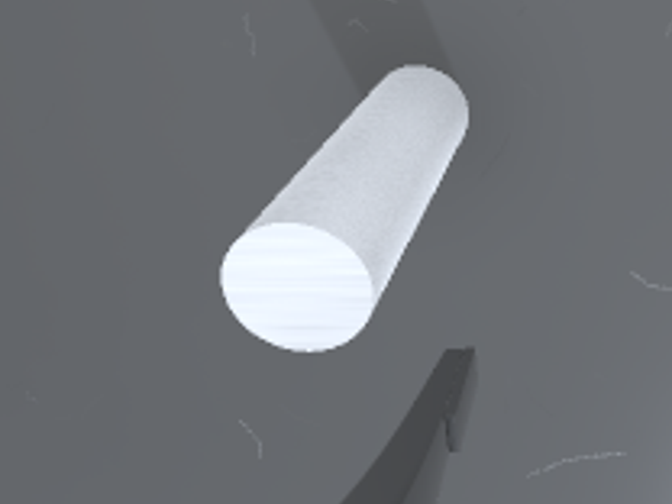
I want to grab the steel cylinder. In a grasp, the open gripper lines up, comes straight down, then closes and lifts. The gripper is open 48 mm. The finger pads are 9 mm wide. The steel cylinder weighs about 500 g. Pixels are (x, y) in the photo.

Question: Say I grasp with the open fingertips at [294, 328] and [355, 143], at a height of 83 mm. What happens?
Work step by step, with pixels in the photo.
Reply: Way in: clear.
The fingers overlap it by 19 mm from their tips.
Width at the pads: 27 mm
Once gripped, the pads press on it head-on.
Weight: about 500 g
Center of mass: [372, 181], 2 mm horizontally from the middle of where it's gripped
The pads can hold that.
Answer: It's held firmly, and lifts cleanly.
